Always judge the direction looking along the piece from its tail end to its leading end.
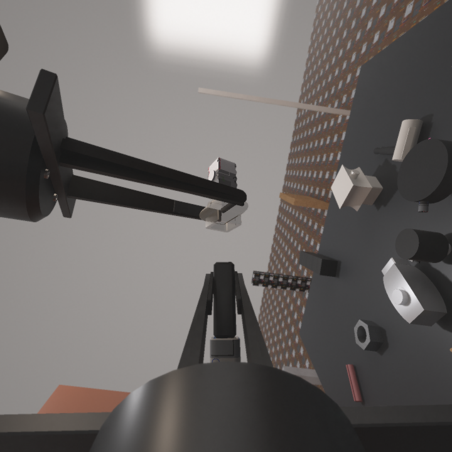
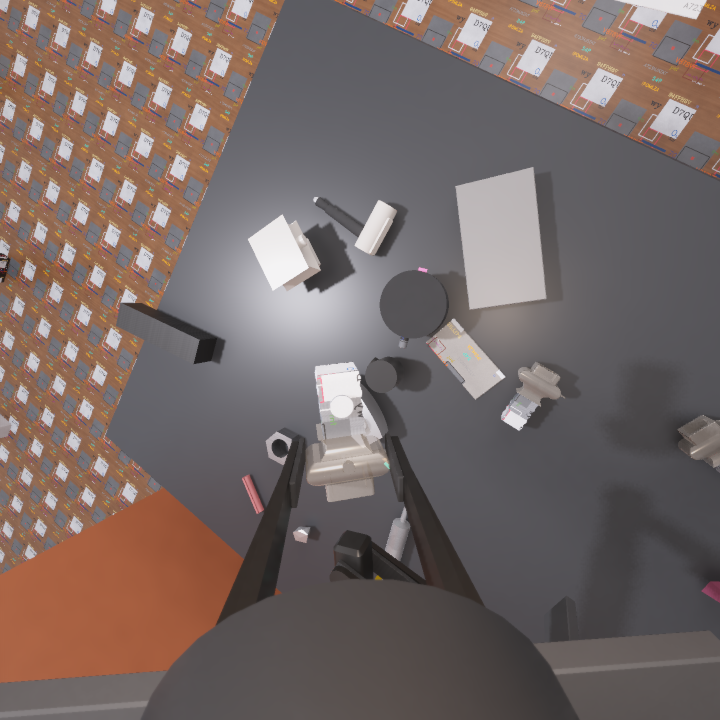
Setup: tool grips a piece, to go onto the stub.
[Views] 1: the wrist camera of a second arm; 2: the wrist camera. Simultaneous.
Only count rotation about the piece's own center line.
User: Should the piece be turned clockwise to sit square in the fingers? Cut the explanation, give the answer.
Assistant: yes
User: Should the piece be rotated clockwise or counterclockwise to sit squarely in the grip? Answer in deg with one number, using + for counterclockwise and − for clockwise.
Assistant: -6
